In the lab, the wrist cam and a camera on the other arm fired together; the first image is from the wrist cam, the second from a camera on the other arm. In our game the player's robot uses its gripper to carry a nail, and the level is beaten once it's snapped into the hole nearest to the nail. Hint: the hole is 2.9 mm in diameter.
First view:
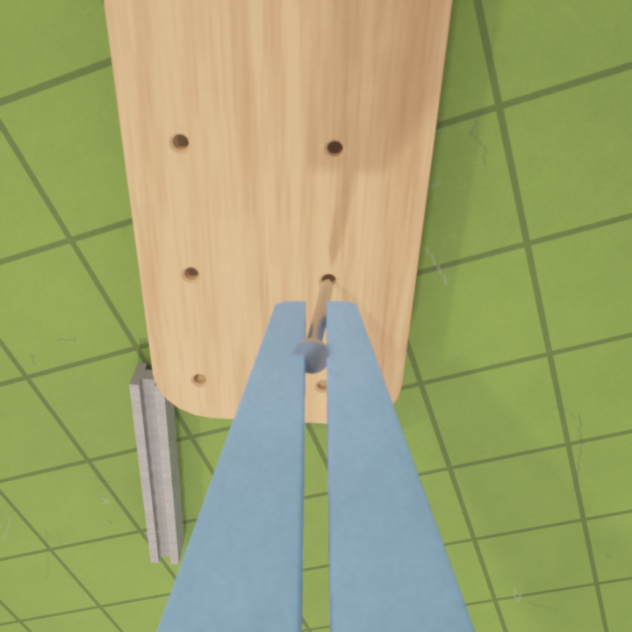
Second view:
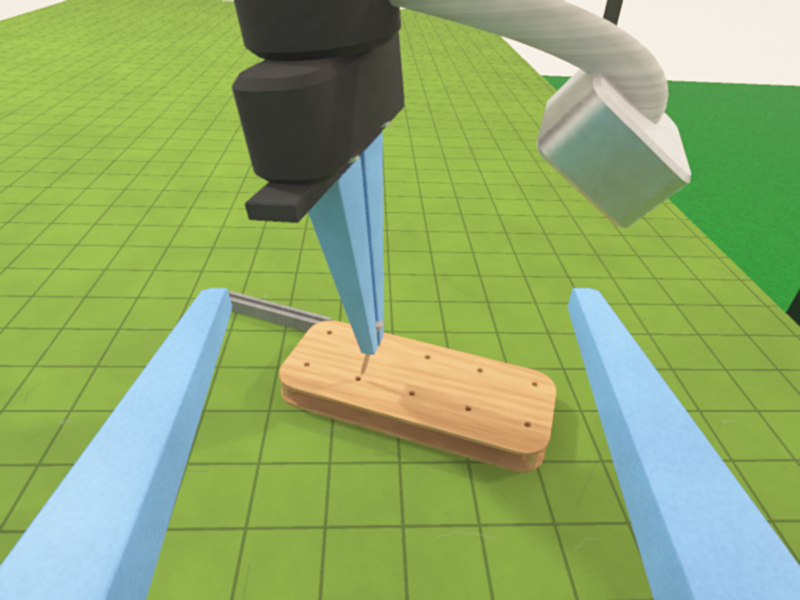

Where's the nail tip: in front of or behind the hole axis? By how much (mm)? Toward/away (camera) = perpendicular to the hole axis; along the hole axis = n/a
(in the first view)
1.8 mm in front

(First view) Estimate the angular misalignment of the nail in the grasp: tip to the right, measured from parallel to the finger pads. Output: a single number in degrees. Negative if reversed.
5

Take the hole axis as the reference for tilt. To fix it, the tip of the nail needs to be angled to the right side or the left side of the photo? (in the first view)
It needs to be angled to the left side.

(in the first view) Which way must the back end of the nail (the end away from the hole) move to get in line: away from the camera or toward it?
Away from the camera

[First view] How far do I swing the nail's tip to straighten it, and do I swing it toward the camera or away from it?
11°, toward the camera
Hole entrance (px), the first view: [328, 281]
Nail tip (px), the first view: [328, 279]
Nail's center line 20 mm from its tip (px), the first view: [318, 322]
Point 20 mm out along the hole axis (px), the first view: [325, 343]
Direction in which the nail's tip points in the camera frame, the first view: [0.10, -0.40, 0.91]
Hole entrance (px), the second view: [358, 378]
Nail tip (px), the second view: [361, 375]
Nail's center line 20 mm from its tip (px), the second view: [370, 344]
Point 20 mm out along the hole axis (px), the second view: [358, 346]
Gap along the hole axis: 2.2 mm
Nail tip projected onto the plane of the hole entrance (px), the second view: [361, 378]
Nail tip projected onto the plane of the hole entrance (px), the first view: [328, 273]
